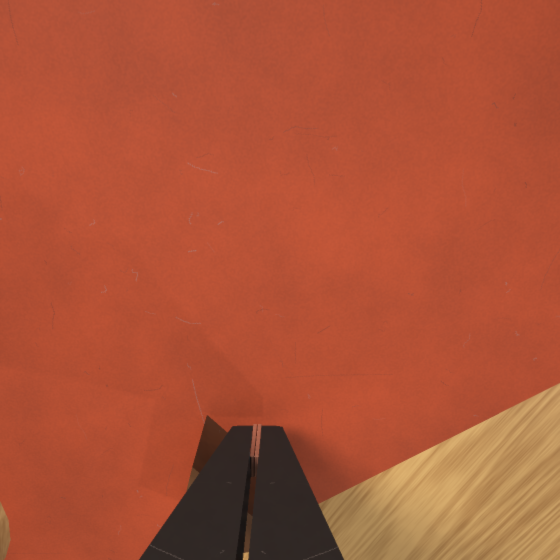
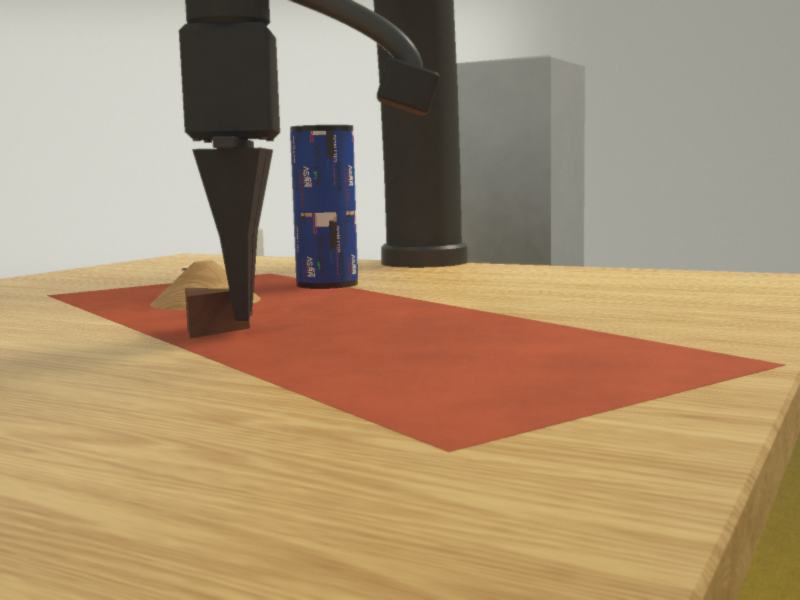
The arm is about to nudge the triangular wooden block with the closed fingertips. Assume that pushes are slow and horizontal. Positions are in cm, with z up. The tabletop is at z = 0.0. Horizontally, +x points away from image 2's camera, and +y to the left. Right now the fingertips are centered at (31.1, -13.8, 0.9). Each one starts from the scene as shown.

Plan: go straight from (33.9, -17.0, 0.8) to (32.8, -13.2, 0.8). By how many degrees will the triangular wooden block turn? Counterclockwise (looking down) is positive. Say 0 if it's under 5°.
0

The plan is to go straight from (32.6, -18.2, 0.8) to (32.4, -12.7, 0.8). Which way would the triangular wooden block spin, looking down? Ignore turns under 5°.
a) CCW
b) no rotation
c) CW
a

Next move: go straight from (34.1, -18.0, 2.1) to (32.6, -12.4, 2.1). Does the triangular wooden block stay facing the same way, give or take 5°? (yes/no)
yes

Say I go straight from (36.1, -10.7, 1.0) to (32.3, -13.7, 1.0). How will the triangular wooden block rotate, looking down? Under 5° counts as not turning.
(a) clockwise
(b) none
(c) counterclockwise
a

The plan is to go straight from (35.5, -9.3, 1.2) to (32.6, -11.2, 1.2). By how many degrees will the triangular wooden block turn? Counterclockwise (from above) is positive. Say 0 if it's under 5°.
28

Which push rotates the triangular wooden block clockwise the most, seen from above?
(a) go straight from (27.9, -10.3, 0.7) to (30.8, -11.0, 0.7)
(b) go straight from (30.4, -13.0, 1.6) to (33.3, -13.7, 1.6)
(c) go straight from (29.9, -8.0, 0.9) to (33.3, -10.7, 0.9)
(c)
